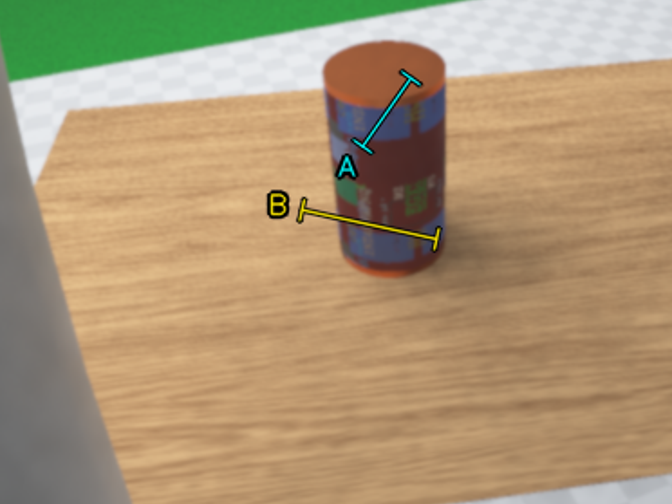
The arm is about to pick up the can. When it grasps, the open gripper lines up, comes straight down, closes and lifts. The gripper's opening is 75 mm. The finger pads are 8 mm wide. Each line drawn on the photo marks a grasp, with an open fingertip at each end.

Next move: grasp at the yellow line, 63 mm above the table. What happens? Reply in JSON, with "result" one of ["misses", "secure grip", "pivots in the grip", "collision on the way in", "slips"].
{"result": "misses"}
